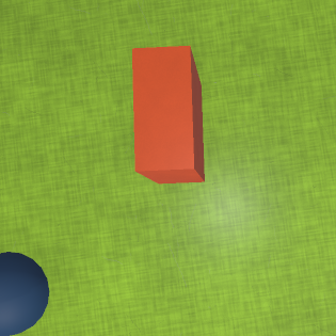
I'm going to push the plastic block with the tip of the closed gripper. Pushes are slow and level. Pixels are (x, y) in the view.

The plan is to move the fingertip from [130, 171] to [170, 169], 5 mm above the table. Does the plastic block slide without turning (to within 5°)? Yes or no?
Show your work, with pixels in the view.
In the view, it goes mostly right.
The center of mass is at [172, 122]. Projected to the push's height, it's at [178, 132].
The push's line passes below the center of mass.
Pushing right, below the center of mass, turns it counterclockwise.
Answer: No
